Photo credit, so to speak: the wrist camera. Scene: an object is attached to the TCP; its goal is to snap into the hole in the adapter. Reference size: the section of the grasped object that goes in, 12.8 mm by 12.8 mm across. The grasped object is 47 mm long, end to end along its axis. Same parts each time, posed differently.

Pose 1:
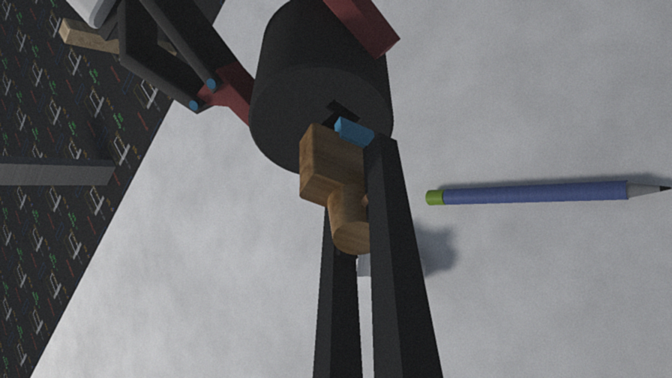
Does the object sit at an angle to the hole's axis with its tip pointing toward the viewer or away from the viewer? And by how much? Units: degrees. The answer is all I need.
Away, 4°
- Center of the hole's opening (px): [336, 120]
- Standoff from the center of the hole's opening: 19.7 mm

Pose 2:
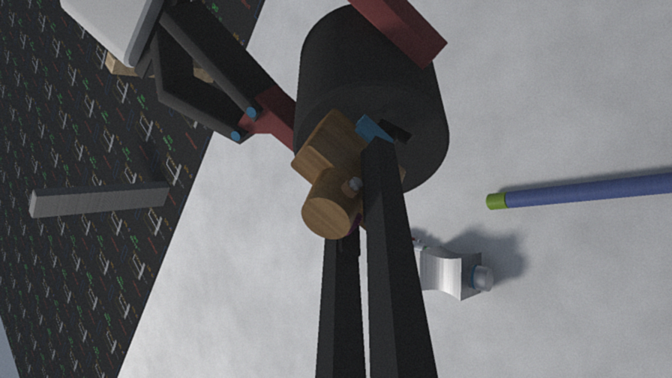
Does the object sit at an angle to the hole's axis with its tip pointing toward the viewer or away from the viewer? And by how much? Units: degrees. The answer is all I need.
Away, 13°
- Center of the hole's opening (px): [386, 140]
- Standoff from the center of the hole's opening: 3.4 mm

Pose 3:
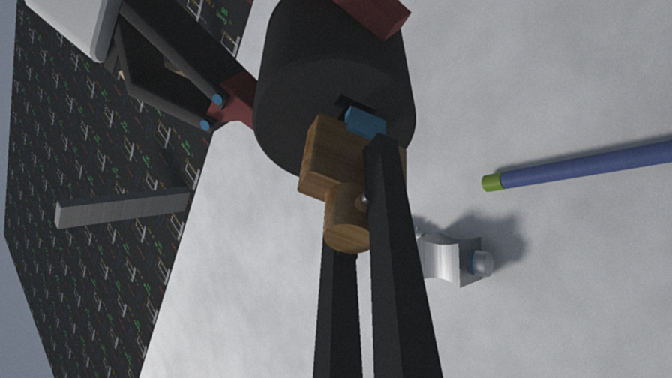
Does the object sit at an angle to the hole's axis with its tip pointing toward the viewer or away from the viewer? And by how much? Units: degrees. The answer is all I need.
Toward, 2°
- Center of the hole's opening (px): [349, 117]
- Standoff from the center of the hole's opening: 1.8 mm

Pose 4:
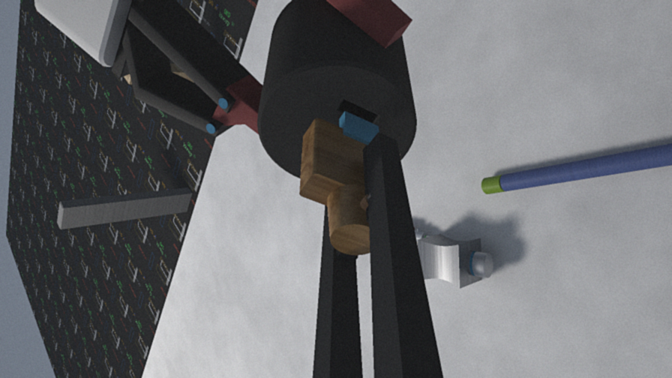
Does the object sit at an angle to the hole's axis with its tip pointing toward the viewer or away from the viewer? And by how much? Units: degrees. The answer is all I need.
0°
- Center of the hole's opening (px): [351, 122]
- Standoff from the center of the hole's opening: 4.9 mm

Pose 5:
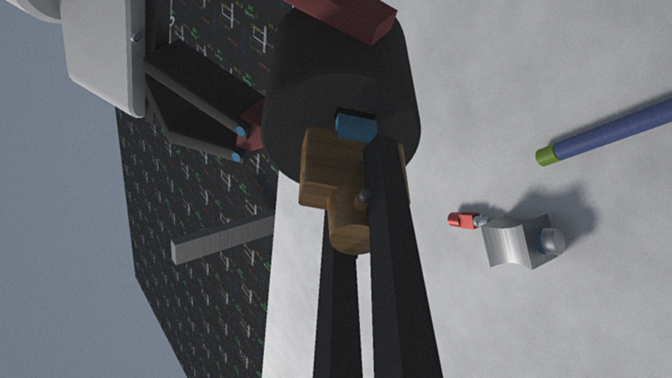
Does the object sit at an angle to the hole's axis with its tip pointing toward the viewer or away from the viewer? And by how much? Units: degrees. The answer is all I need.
0°
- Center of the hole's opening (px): [351, 126]
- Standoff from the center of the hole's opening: 2.3 mm
